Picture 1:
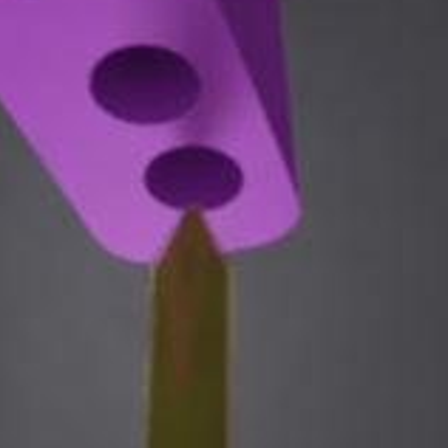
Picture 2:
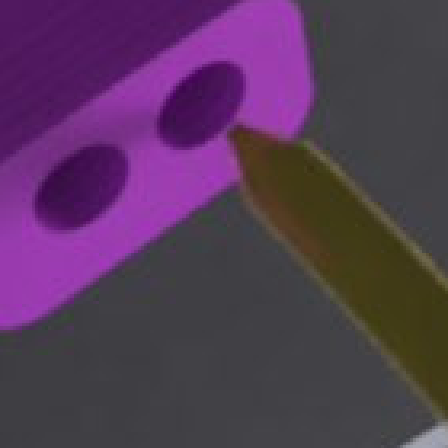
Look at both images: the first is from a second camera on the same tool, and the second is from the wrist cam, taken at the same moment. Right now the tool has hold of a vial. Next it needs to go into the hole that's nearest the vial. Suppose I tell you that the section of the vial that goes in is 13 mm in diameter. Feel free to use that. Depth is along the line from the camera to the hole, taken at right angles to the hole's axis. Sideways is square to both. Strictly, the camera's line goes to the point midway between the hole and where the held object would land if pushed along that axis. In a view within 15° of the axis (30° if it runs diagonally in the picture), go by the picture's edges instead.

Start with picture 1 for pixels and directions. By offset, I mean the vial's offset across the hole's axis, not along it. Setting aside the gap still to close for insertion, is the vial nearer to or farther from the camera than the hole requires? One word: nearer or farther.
farther
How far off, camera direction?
1.2 mm too far from the camera.
